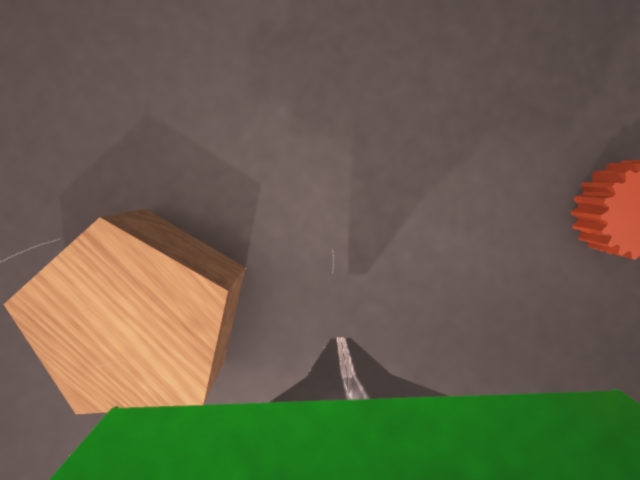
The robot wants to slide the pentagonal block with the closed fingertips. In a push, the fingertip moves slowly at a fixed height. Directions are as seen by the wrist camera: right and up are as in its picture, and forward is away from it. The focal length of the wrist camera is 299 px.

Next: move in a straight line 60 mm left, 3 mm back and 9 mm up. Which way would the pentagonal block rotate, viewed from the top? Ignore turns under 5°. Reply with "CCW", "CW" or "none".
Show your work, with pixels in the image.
The push goes from (340, 348) to (191, 329).
In the image, it goes mostly left.
The center of mass is at (144, 313). Projected to the push's height, it's at (132, 323).
The push's line passes through the center of mass.
Pushing left, through the center of mass, slides it with almost no turn.
Answer: none
